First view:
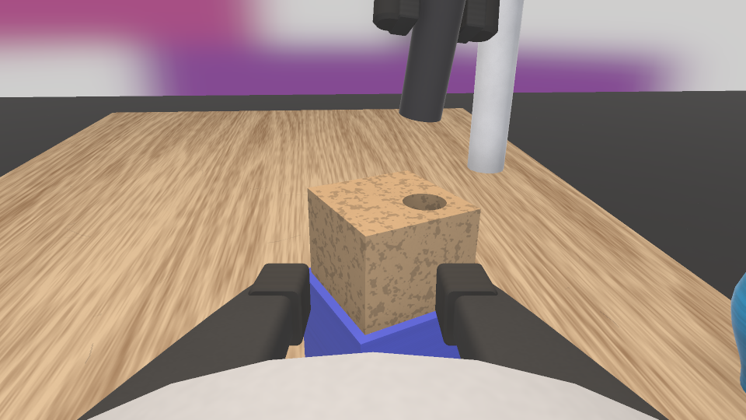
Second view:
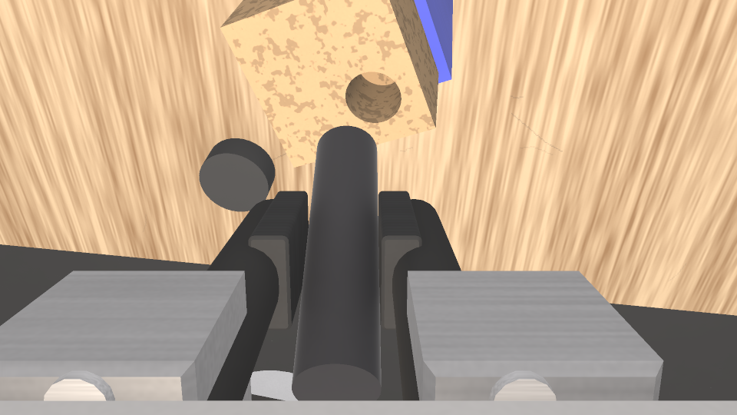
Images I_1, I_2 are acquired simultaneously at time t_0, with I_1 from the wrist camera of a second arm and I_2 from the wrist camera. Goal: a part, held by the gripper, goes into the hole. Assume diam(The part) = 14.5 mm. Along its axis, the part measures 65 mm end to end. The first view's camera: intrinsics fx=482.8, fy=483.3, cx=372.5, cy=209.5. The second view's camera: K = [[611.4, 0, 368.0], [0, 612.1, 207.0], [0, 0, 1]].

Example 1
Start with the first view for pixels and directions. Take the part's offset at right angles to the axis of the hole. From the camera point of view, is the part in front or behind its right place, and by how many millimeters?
Behind, 1 mm
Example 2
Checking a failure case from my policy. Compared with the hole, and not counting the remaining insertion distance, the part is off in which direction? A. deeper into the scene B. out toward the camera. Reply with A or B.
A
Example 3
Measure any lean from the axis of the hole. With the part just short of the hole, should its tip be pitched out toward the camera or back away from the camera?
Out toward the camera
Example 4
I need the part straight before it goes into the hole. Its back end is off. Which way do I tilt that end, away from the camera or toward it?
Away from the camera.
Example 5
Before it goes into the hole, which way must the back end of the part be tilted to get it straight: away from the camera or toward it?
The back end must be tilted 3° away from the camera.
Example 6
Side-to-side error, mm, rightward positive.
-3 mm
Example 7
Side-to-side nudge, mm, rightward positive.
3 mm
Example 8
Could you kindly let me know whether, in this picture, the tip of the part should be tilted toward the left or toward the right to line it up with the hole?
The tip should be tilted toward the right.
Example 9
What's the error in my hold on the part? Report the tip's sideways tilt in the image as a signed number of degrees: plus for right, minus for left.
-8°
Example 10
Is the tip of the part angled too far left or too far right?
Too far left
